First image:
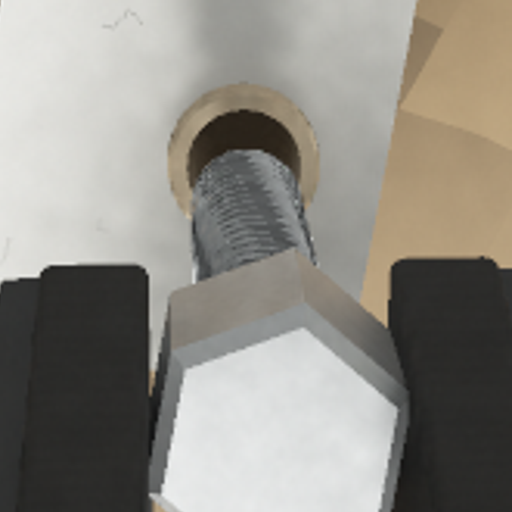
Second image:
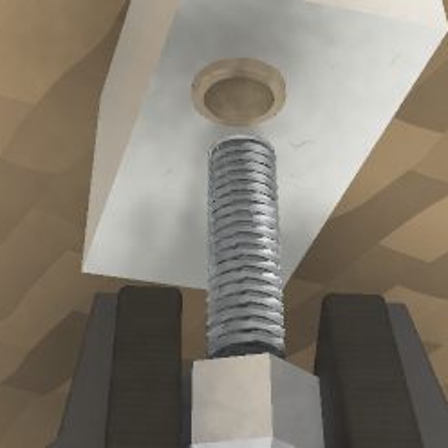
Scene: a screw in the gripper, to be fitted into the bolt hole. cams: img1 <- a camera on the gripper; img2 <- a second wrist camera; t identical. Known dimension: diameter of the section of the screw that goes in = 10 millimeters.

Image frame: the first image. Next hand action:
It's lined up and straight, so slide it straight in.
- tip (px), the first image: (245, 202)
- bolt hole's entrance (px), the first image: (244, 167)
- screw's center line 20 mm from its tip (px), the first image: (258, 297)
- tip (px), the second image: (241, 152)
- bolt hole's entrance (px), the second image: (238, 99)
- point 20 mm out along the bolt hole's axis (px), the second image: (242, 216)
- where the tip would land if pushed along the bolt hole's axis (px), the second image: (240, 100)
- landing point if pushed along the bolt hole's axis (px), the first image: (241, 166)
